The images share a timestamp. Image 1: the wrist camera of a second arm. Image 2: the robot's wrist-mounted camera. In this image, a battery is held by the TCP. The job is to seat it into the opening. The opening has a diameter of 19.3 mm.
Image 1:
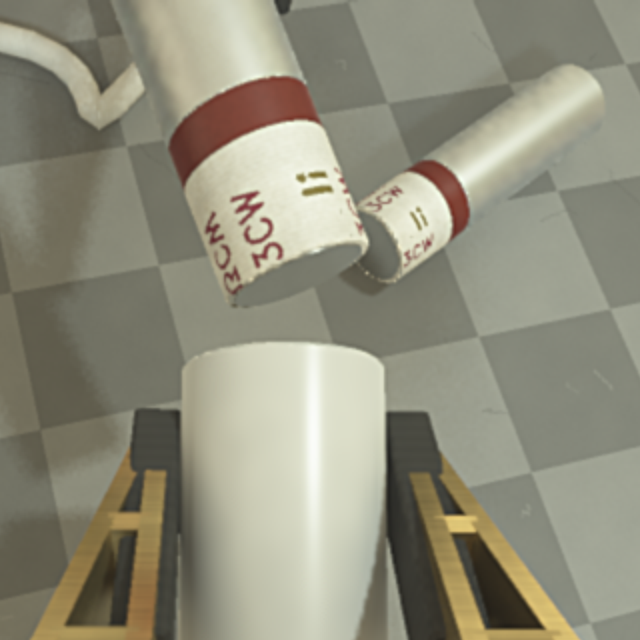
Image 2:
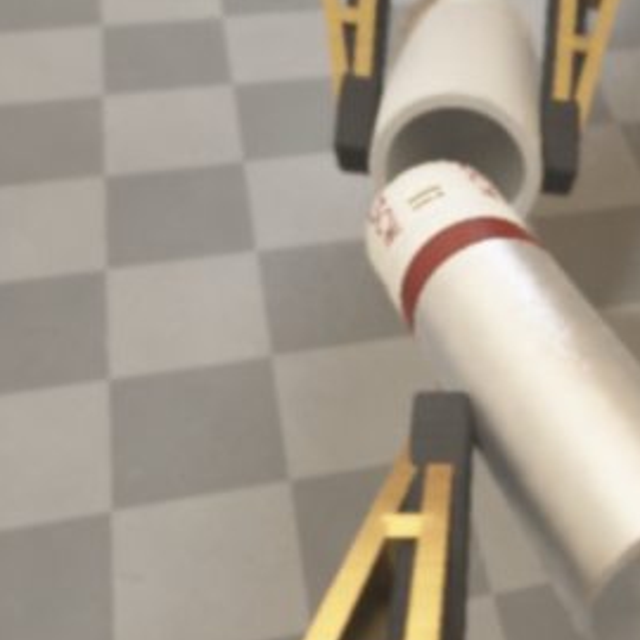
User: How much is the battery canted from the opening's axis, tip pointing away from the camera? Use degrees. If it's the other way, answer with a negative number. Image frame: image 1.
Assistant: 6.3
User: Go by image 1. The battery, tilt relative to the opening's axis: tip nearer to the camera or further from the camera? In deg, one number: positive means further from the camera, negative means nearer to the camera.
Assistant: 6.3
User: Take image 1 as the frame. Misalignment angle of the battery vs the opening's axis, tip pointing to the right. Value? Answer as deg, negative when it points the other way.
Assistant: 20.8
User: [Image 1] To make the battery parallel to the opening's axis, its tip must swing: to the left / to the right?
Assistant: left
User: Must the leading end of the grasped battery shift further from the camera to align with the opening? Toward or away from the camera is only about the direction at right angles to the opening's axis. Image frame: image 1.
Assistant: no
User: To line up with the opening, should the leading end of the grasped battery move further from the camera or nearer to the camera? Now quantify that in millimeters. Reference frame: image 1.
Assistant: nearer, 1.8 mm
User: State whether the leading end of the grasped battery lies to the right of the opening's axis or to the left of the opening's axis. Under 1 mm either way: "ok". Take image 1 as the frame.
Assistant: right
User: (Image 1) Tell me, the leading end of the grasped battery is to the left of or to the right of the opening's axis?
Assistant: right
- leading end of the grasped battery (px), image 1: [298, 277]
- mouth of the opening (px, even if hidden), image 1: [282, 370]
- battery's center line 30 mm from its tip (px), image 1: [210, 51]
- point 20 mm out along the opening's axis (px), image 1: [281, 208]
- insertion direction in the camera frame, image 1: [-0.01, 0.99, -0.12]
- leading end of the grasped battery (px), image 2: [435, 229]
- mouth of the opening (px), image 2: [456, 175]
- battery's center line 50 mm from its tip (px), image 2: [603, 476]
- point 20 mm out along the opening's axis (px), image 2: [449, 254]
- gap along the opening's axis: 11.9 mm
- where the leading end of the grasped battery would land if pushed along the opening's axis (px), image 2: [440, 184]
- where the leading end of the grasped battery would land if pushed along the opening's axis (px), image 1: [298, 373]
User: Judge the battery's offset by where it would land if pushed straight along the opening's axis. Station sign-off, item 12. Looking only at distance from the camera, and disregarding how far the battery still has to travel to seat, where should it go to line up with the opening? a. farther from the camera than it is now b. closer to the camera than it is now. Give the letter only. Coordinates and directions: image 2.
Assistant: b
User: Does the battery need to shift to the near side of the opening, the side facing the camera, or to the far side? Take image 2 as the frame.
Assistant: near
